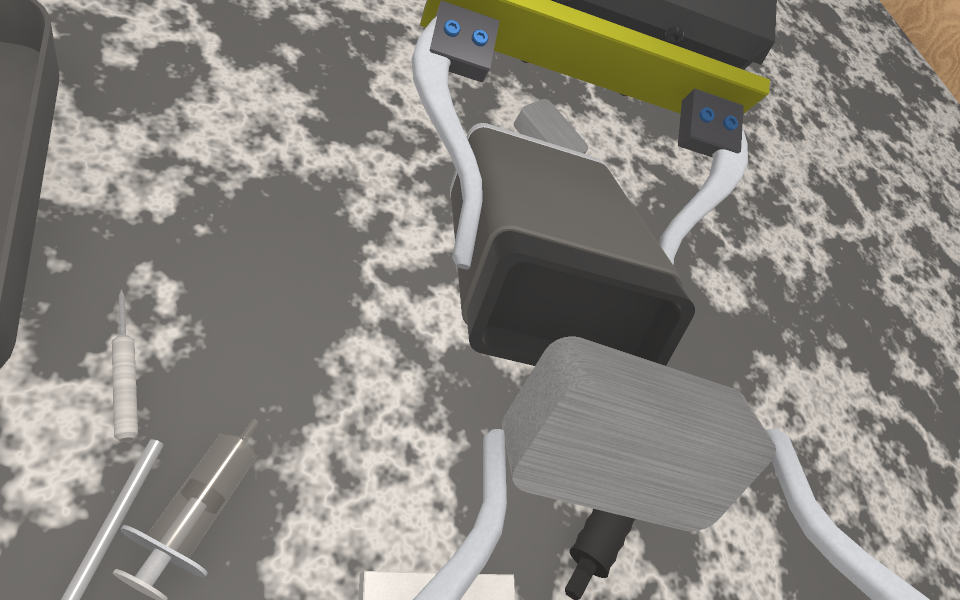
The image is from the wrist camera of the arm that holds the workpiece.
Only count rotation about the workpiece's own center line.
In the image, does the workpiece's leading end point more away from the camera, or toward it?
away

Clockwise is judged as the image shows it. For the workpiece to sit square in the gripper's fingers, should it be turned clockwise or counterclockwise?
counterclockwise

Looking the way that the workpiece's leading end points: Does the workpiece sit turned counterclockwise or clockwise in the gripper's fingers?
clockwise

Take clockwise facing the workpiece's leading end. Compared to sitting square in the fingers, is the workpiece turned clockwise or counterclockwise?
counterclockwise
